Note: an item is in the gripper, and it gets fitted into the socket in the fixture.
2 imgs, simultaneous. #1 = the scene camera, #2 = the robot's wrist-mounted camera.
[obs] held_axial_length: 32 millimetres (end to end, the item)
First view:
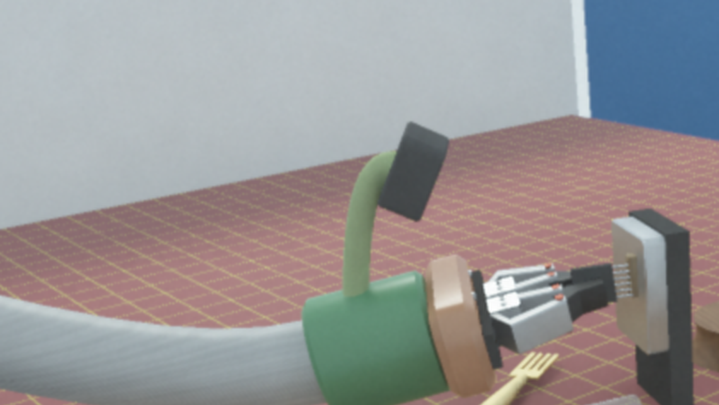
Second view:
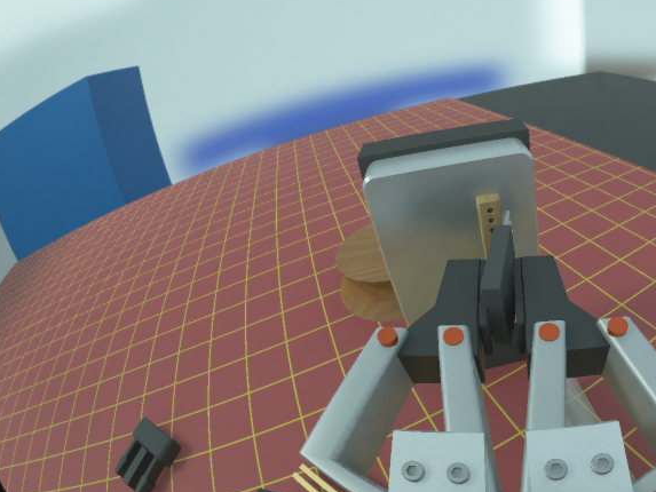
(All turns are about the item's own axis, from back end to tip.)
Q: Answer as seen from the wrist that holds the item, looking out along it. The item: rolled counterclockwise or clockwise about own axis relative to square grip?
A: counterclockwise
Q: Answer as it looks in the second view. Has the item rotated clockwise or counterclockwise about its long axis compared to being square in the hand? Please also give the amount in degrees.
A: counterclockwise, 4°
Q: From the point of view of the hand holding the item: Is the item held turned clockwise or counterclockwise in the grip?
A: counterclockwise
